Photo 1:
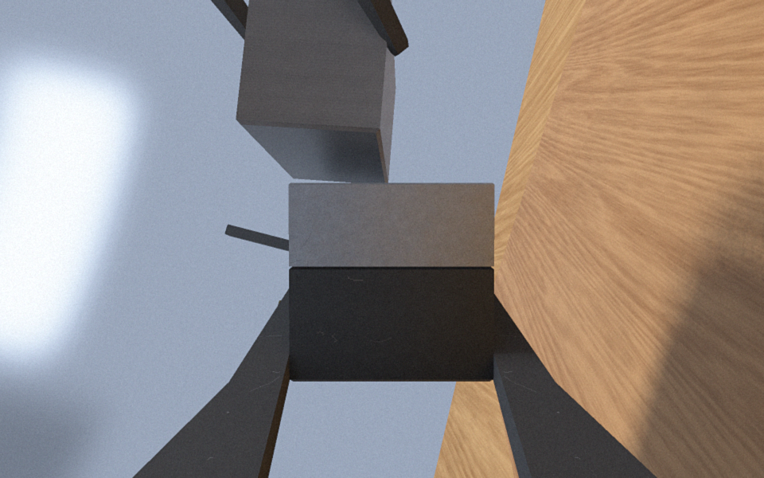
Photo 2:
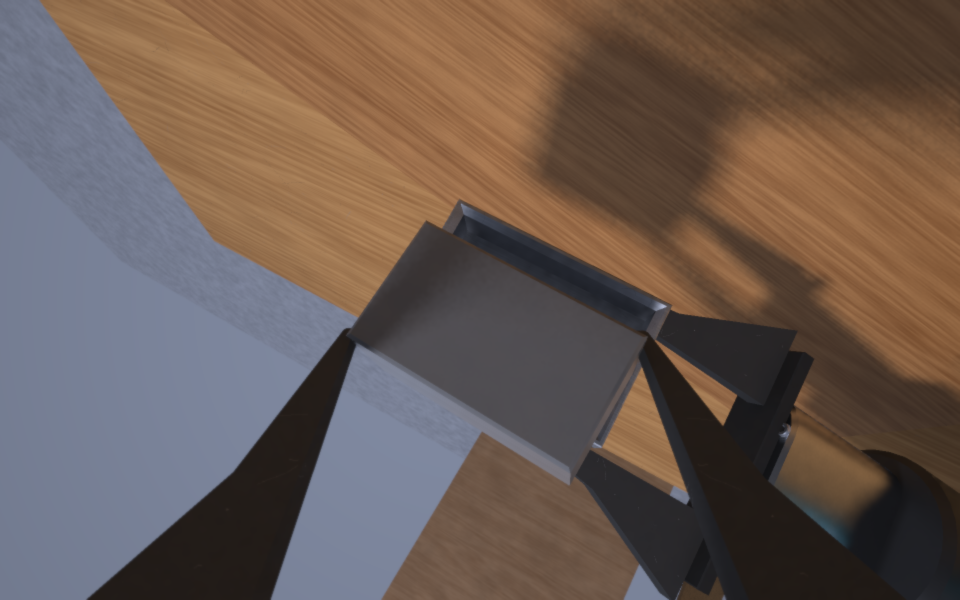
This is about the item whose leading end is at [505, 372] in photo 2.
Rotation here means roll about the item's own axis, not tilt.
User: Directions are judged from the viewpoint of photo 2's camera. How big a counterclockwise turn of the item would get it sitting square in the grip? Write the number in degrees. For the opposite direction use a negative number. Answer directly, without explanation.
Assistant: 31

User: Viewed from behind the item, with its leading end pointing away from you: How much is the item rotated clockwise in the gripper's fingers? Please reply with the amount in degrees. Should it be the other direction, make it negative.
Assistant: 31

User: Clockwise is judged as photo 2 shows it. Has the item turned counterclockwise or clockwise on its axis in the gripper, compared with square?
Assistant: Clockwise
